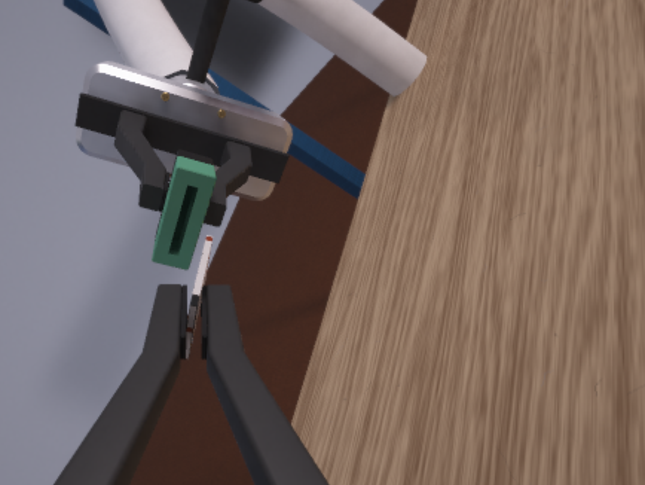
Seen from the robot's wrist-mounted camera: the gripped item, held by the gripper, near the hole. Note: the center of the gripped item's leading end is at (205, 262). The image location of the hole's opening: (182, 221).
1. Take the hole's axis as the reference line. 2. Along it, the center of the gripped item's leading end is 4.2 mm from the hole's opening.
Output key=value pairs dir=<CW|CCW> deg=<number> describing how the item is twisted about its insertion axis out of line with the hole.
dir=CCW deg=9
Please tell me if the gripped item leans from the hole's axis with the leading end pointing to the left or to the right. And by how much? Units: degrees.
right, 11°
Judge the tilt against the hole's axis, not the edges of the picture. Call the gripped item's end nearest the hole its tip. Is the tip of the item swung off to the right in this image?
Yes.
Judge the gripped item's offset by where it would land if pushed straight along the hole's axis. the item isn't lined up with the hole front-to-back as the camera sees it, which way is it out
back, away from the camera
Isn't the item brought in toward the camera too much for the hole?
No
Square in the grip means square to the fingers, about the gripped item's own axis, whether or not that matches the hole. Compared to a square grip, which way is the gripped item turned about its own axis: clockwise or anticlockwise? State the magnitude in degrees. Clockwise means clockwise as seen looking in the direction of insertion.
clockwise, 6°
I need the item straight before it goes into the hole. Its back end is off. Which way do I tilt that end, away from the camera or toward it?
Toward the camera.
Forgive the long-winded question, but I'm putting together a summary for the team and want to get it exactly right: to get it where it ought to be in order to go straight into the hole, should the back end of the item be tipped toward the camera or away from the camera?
Toward
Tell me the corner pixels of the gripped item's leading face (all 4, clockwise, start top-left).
(206, 234), (213, 236), (204, 288), (198, 286)
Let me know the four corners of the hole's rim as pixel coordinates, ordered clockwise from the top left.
(187, 185), (198, 187), (178, 255), (168, 253)
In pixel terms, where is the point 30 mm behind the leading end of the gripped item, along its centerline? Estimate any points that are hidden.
(190, 328)
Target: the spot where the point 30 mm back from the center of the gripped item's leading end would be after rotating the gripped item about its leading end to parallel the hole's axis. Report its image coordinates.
(209, 312)
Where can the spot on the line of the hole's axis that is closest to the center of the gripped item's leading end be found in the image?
(182, 226)
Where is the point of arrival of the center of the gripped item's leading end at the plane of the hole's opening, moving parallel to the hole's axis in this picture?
(205, 257)
